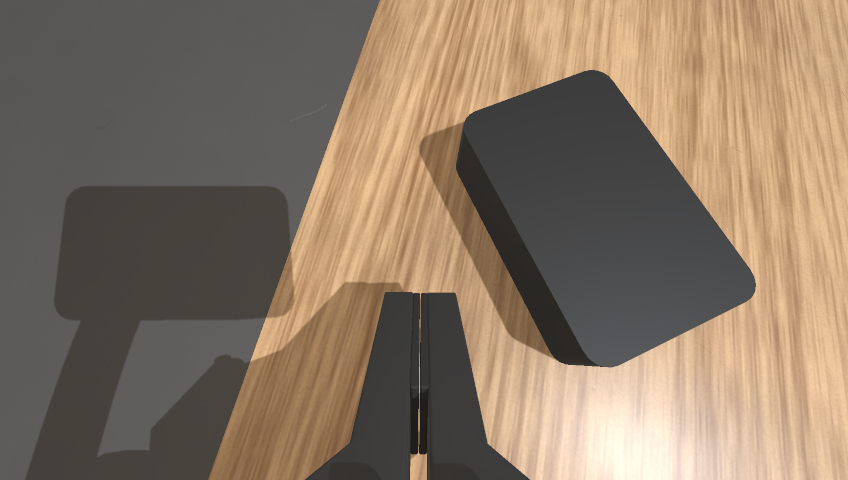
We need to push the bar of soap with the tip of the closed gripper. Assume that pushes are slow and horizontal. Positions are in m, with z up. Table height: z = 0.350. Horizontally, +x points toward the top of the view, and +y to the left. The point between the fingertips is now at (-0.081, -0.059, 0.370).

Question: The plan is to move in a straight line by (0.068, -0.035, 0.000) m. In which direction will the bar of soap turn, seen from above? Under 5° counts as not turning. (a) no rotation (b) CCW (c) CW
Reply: c

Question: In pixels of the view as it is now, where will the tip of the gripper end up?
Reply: (527, 112)

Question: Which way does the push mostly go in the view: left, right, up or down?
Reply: up

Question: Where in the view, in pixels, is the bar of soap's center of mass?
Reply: (581, 213)

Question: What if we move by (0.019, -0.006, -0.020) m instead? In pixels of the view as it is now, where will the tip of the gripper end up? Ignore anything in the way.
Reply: (436, 270)
